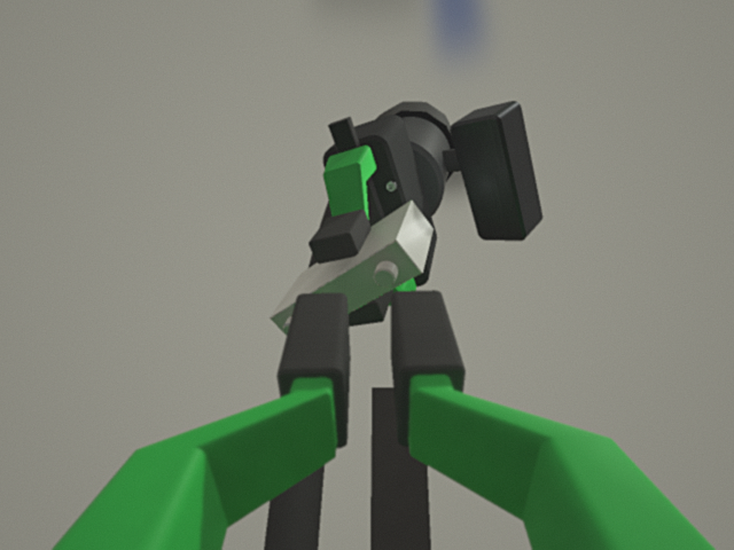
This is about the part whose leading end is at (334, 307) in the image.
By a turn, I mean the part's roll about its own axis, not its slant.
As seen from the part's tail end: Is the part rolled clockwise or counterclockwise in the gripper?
Clockwise

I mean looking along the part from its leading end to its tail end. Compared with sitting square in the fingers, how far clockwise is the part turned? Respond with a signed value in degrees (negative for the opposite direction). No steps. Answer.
-20
